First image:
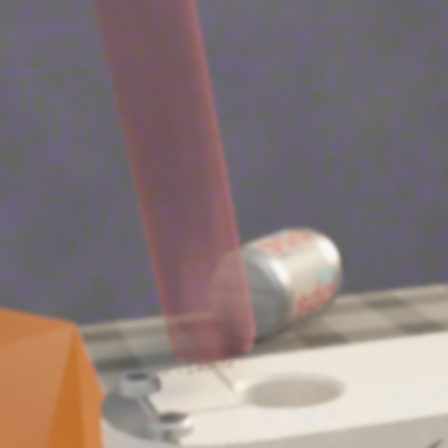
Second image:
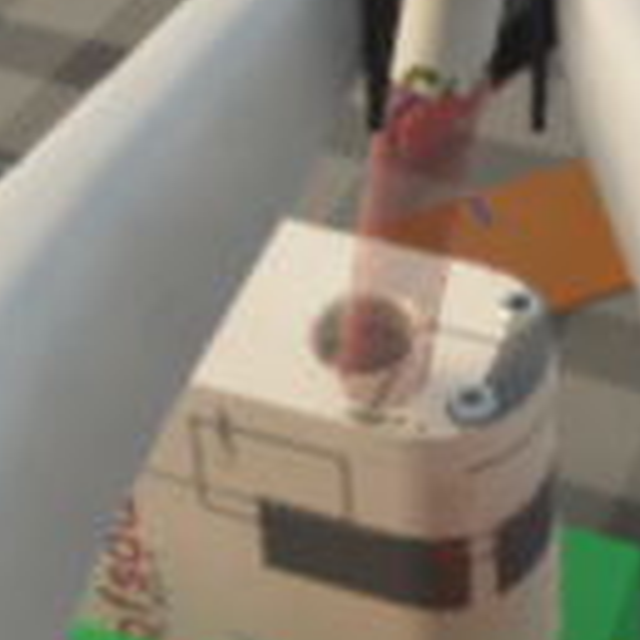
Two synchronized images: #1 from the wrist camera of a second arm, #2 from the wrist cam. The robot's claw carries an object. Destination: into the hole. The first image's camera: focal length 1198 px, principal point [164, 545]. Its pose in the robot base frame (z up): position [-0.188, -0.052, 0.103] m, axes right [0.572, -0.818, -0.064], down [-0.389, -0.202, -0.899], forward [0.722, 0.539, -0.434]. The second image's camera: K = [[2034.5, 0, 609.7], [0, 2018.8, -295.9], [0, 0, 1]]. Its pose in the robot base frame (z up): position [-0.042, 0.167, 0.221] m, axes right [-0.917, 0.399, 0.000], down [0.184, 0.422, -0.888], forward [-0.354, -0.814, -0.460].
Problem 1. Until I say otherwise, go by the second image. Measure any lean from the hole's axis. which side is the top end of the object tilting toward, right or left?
right

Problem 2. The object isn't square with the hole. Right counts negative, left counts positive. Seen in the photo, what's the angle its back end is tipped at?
-10.6°

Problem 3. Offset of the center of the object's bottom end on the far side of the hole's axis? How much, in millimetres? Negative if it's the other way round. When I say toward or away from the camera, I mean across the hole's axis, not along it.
-10

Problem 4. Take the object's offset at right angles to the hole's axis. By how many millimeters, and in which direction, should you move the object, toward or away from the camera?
10 mm away from the camera
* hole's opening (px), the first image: [288, 389]
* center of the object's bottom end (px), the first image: [215, 348]
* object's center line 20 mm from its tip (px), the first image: [178, 169]
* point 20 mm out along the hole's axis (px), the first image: [284, 197]
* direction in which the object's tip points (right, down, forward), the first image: [0.21, 0.83, 0.52]
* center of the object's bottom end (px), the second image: [380, 378]
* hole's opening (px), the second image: [364, 331]
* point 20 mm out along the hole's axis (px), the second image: [353, 186]
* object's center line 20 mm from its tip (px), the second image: [407, 228]
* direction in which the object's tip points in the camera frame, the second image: [-0.18, 0.88, 0.44]
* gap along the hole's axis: 3 mm
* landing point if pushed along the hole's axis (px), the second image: [381, 400]
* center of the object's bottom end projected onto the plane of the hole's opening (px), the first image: [216, 374]
